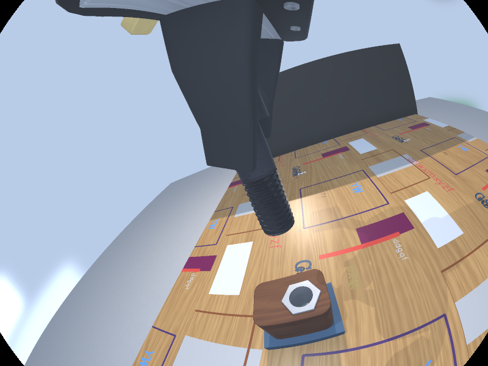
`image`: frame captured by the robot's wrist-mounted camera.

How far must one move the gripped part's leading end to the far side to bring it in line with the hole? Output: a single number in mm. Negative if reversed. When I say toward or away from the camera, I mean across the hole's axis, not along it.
-3.6
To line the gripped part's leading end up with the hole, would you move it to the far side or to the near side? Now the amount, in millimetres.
Near side, 3.6 mm
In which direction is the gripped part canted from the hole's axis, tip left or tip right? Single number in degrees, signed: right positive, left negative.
-2
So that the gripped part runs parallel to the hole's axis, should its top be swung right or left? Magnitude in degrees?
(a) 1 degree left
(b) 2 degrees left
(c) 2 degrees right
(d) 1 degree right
b
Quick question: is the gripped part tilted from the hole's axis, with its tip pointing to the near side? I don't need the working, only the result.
Yes
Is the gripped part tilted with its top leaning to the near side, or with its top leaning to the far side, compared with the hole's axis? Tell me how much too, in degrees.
Far side, 4 degrees
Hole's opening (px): [300, 296]
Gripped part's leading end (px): [278, 225]
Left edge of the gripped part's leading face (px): [264, 231]
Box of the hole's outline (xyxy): [289, 286, 312, 307]
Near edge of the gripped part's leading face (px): [283, 233]
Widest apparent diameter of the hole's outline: 25 px
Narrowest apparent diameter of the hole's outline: 20 px
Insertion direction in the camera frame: [0.41, 0.84, 0.36]
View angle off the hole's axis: 28 degrees
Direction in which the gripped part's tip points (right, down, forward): [0.38, 0.87, 0.30]
